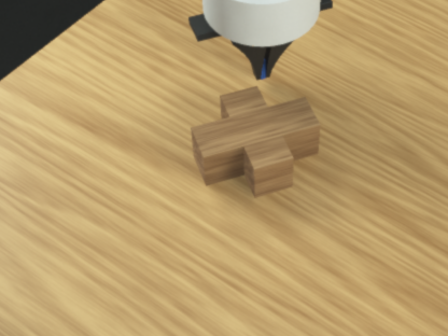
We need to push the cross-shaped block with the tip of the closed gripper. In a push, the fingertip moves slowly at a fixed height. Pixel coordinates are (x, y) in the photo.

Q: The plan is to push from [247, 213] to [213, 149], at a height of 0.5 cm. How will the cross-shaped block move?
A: It slides, and turns clockwise by about 45° (seen from above).
